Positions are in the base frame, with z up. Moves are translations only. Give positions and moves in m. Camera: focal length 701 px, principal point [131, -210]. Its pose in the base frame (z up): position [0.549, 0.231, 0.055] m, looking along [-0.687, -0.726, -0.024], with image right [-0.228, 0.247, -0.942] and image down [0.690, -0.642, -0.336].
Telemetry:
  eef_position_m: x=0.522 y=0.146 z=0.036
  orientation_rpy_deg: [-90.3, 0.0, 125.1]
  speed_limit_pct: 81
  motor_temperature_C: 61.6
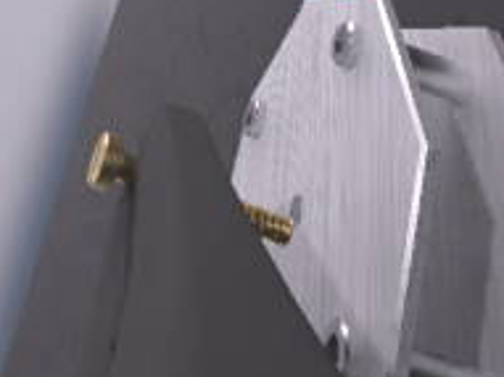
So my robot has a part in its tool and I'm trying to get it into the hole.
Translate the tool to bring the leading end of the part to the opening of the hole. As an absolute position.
x=0.518 y=0.139 z=0.032
